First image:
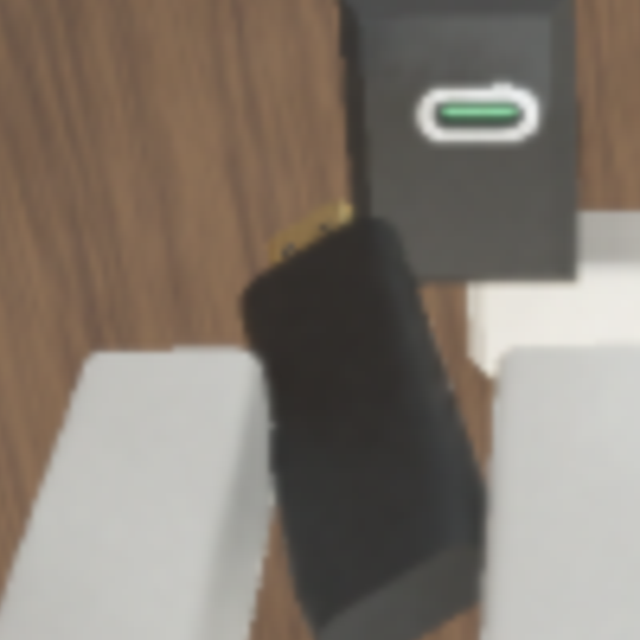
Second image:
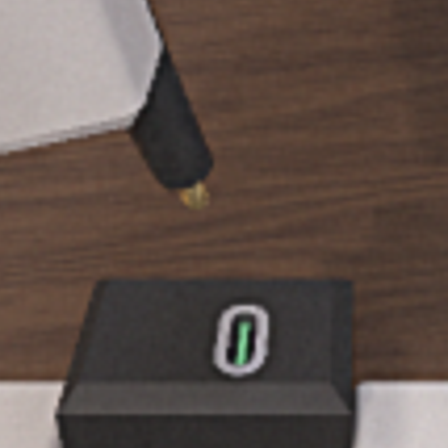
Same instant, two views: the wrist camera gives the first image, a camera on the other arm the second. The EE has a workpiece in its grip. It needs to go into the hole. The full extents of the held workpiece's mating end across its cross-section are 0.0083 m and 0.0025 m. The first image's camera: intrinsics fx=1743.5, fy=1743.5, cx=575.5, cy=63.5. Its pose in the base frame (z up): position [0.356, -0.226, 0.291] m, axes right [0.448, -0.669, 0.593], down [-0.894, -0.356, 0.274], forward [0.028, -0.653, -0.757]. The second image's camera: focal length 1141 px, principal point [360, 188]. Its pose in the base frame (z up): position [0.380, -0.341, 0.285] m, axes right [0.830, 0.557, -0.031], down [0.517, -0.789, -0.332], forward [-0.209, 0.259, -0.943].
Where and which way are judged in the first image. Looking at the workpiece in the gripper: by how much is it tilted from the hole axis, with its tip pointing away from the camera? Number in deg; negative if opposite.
-5.2
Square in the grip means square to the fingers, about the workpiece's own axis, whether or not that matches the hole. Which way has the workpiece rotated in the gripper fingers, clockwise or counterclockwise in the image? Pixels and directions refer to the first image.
Counterclockwise
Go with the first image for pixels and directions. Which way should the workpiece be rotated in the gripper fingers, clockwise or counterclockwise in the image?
Clockwise
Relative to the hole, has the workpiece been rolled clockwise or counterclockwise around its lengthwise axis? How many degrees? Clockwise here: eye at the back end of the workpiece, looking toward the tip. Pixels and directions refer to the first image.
counterclockwise, 27.7 deg
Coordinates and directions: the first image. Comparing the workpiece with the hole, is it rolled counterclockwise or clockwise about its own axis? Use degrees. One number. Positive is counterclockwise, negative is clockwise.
27.7
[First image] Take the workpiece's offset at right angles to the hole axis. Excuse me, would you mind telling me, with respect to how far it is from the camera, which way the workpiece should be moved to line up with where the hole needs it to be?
Nearer the camera
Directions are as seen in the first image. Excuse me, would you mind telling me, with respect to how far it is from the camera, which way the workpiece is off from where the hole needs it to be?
Too far from the camera
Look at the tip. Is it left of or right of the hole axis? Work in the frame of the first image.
left
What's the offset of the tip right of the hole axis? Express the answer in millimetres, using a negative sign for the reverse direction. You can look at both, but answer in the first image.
-12
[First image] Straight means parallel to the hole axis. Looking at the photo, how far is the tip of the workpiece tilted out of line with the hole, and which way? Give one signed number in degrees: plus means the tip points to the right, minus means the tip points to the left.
-17.9°
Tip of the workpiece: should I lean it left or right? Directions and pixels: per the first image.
Right.
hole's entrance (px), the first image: [478, 114]
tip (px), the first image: [308, 227]
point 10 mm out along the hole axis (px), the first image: [472, 153]
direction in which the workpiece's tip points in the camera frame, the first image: [-0.27, -0.46, 0.85]
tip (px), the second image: [188, 186]
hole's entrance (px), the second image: [242, 338]
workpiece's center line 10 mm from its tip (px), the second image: [161, 127]
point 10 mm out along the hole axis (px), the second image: [236, 266]
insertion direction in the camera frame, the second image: [0.00, 0.83, 0.56]
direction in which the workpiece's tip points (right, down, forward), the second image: [0.17, 0.63, 0.76]
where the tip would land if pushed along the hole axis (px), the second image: [195, 254]
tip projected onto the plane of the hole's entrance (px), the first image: [323, 185]
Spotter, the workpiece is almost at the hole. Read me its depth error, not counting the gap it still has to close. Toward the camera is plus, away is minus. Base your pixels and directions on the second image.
-16 mm
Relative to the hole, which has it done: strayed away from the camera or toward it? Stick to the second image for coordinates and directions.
away
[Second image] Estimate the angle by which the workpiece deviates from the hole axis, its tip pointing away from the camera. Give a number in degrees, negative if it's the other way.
14.2
